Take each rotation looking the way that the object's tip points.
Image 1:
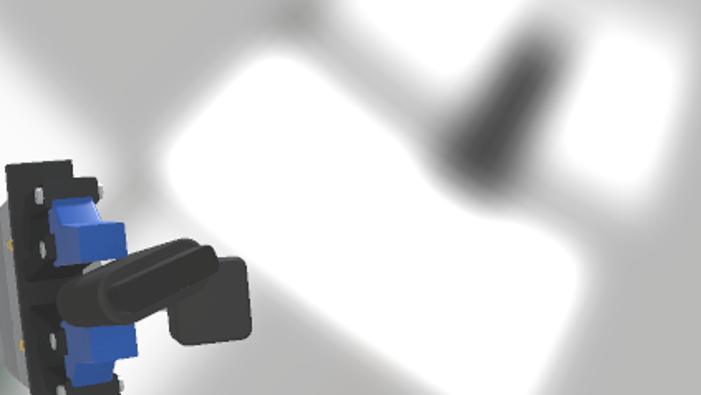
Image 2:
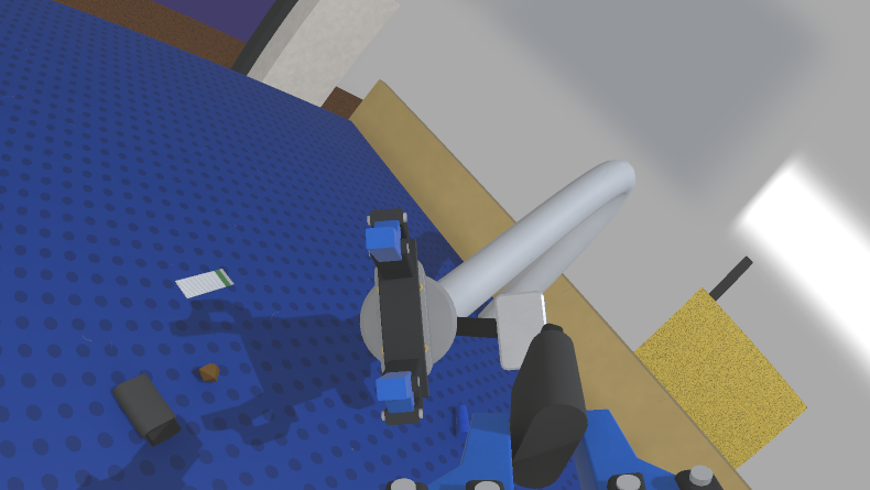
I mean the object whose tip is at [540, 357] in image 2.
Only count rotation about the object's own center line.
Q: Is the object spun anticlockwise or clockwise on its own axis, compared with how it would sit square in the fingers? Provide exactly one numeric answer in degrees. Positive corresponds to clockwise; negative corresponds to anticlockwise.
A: 17.2
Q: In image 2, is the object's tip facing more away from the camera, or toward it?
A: Away
